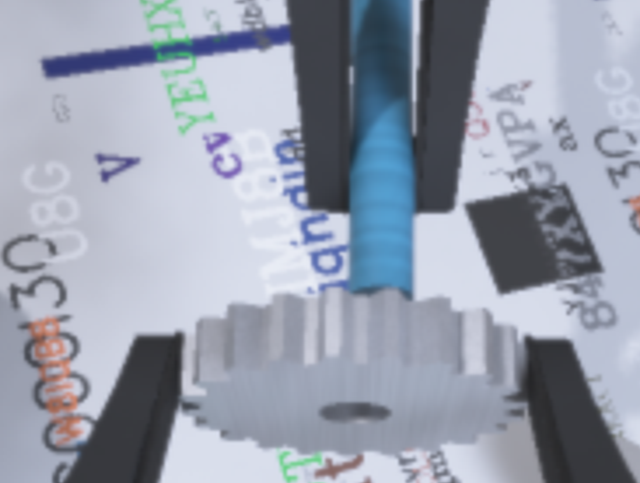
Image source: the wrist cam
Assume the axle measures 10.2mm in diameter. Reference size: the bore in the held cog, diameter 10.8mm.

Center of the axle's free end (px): (381, 298)
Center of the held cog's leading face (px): (354, 353)
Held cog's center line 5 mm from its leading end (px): (354, 385)
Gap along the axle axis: 8.8 mm
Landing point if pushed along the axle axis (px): (355, 298)
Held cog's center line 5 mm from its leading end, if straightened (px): (354, 385)
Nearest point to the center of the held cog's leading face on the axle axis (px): (381, 352)

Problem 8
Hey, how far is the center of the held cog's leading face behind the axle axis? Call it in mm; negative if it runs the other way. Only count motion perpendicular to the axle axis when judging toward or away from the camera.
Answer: 0.2
